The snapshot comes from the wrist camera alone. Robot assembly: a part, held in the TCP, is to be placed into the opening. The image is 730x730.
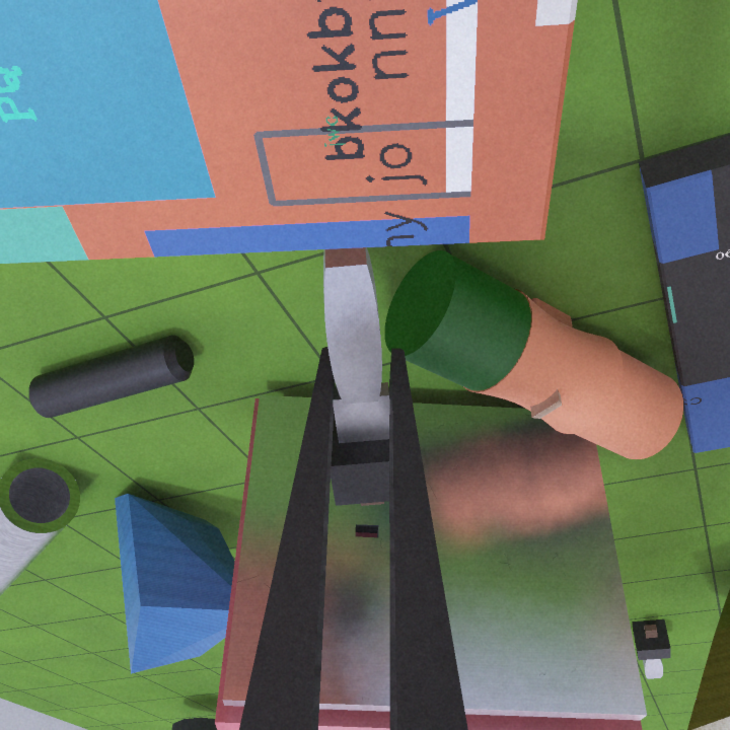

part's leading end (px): [372, 499]
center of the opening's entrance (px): [367, 531]
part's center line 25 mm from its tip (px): [364, 429]
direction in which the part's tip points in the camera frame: [0.06, 0.66, 0.75]
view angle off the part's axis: 32°
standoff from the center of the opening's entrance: 0.026 m
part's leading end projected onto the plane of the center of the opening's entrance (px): [364, 550]
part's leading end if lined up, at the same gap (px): [374, 478]
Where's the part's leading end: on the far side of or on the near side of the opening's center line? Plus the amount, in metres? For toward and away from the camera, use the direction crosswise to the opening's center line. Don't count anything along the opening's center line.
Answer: near side, 0.005 m
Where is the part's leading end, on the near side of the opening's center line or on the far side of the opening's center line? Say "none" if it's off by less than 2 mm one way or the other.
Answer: near side
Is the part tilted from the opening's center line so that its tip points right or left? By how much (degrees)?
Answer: right, 8°
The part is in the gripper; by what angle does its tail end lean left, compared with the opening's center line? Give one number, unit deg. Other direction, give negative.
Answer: +8
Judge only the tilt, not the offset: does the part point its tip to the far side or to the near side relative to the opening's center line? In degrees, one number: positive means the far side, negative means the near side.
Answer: -3
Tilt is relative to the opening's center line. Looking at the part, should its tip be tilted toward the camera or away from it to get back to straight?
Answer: away
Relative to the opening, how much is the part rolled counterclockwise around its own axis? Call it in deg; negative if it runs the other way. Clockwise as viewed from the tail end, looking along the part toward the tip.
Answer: +4
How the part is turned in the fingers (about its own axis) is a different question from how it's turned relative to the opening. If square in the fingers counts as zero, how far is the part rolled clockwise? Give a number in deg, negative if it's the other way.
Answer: -4
